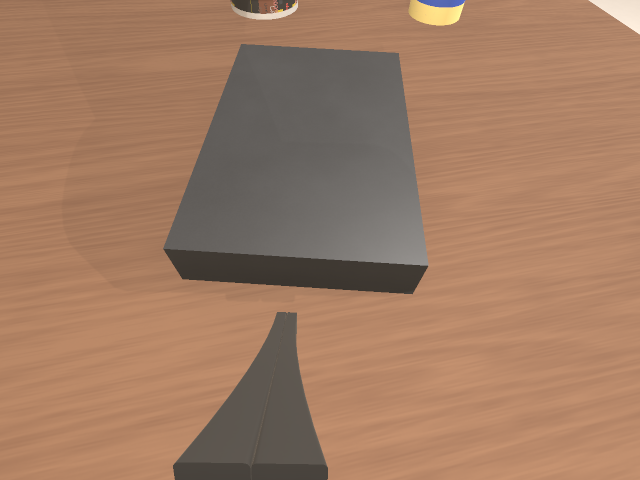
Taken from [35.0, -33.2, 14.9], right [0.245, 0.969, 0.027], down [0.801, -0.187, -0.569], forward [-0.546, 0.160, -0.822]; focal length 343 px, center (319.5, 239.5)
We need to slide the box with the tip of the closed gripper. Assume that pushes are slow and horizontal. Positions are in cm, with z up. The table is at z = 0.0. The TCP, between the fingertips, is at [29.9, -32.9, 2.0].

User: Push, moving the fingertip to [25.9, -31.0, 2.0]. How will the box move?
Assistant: It slides along with almost no turn.

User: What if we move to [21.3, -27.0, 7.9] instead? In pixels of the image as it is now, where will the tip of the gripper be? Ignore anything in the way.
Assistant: [379, 42]

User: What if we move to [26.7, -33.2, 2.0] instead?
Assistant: [264, 255]

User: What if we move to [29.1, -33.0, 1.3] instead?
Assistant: [281, 311]

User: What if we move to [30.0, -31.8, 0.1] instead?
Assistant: [314, 335]

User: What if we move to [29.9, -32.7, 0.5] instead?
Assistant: [291, 333]
